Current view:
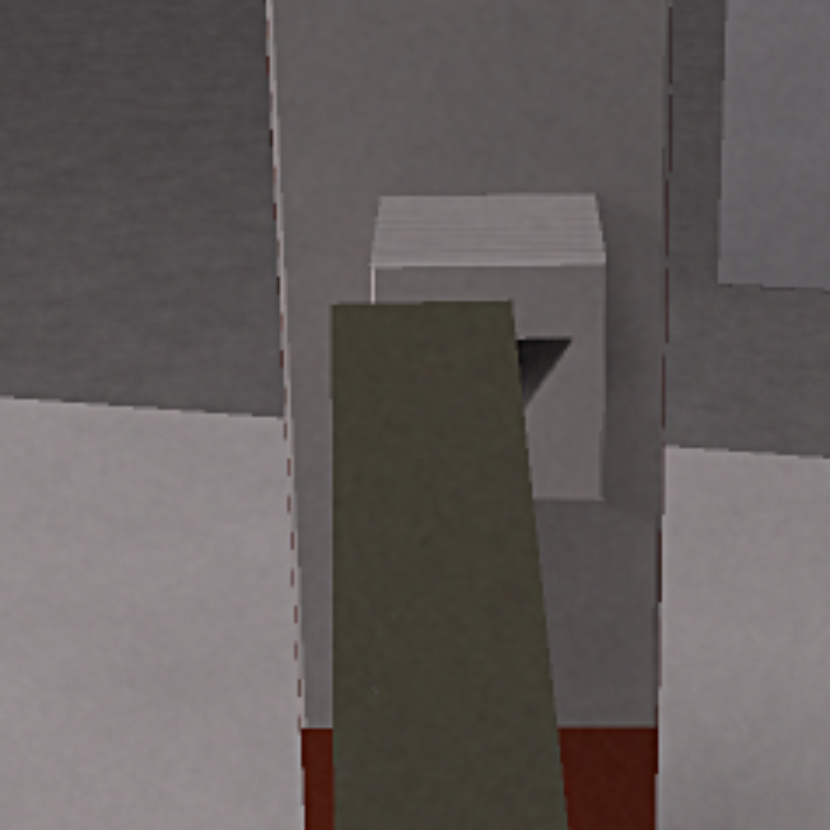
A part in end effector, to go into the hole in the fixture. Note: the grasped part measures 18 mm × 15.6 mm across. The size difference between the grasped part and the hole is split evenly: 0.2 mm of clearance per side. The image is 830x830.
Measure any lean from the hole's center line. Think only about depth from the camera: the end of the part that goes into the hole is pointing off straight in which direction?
Toward the camera

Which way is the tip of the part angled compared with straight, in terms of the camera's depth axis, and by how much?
Toward the camera, 21°

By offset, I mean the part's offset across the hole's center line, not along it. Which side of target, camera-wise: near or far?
Near.

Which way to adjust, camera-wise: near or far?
Far.

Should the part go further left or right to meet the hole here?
right

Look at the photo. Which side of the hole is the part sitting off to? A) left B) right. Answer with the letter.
A

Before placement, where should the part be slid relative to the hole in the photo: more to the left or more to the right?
It should be slid more to the right.

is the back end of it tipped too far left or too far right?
right

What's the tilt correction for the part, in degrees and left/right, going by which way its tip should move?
4° right
